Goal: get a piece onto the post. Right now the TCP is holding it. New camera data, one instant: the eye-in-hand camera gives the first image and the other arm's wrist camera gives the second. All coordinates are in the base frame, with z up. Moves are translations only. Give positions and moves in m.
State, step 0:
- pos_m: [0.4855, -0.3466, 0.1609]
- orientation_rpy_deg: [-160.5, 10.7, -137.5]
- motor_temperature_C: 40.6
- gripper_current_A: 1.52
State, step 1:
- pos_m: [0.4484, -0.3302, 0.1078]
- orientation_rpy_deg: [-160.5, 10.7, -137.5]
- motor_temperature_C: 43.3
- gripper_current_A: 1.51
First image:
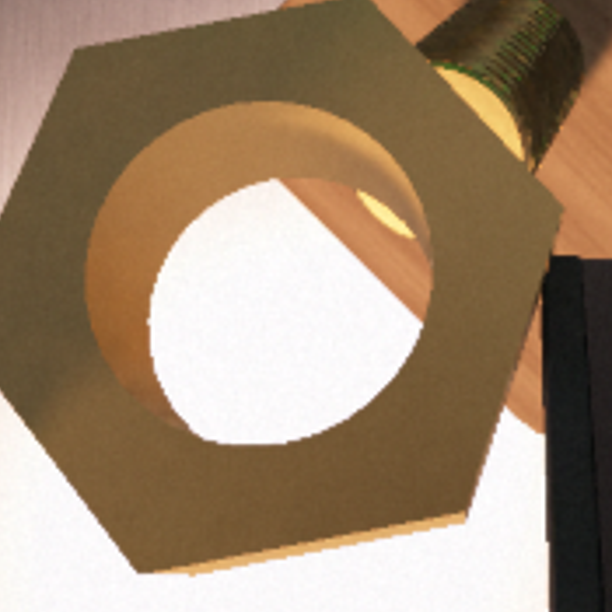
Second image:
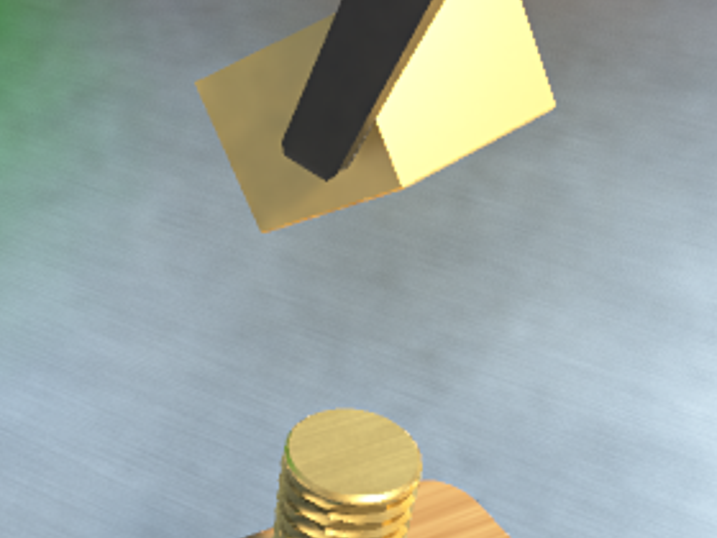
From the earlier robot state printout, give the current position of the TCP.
[0.4484, -0.3302, 0.1078]
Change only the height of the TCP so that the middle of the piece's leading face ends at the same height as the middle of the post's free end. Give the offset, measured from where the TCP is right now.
[0.0000, 0.0000, -0.0434]
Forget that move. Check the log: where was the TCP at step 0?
[0.4855, -0.3466, 0.1609]
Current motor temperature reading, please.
43.3 C
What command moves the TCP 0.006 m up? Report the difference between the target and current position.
[0.0000, 0.0000, 0.0060]
